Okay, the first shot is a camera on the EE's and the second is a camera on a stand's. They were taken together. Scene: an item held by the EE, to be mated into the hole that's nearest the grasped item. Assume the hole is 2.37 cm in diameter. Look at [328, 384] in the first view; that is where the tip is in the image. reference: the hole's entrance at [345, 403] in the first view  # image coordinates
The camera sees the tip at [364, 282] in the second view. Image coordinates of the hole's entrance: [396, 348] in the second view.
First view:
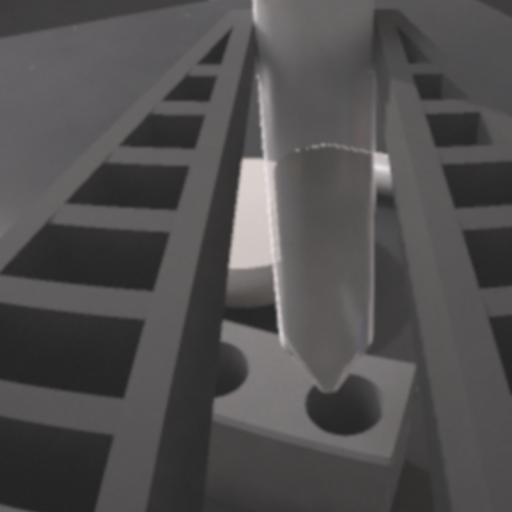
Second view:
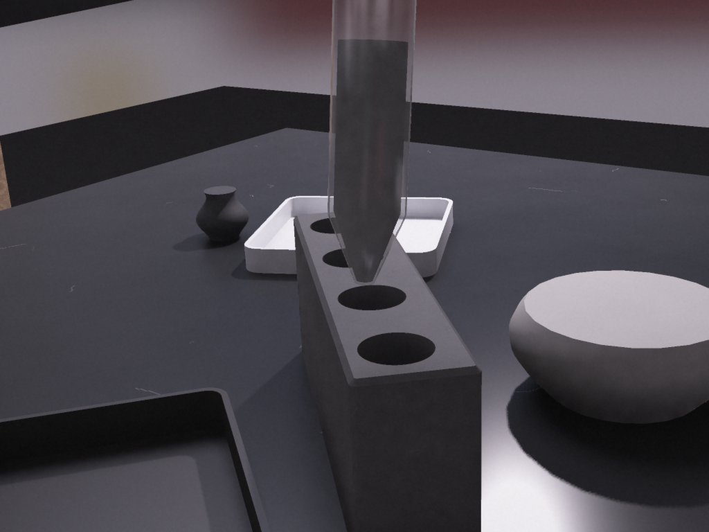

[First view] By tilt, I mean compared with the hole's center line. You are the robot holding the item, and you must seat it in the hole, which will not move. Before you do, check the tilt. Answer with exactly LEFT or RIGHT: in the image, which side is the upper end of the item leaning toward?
LEFT

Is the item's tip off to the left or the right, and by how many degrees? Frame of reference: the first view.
The right, 2°

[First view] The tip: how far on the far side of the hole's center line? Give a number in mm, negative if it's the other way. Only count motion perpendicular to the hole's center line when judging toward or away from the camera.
-7

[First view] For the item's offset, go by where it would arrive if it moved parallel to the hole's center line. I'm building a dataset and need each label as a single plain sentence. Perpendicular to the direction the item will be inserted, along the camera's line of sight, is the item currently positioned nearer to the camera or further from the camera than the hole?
It is positioned nearer to the camera.

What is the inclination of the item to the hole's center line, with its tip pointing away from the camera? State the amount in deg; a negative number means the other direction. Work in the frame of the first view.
-5

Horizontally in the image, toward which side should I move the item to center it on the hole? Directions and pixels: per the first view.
The right.

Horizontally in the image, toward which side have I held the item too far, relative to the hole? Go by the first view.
The left.
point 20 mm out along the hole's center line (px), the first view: [346, 366]
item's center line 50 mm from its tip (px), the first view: [322, 242]
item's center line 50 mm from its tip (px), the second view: [370, 112]
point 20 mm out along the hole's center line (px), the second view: [394, 286]
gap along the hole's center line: 21 mm
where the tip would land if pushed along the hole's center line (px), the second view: [367, 347]
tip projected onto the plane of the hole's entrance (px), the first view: [328, 423]
